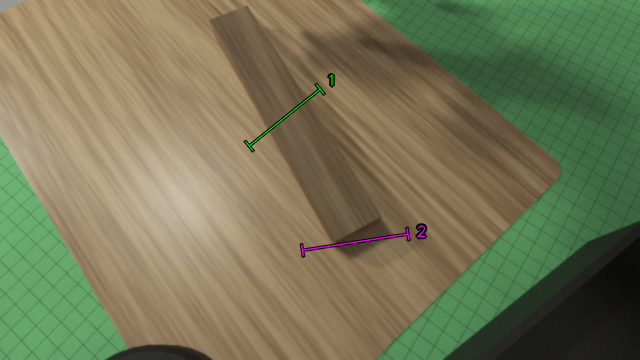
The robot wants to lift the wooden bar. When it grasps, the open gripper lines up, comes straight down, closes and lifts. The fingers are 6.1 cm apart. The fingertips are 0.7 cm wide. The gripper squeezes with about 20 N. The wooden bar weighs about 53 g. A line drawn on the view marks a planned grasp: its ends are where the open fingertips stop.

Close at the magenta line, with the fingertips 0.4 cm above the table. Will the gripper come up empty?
Yes.
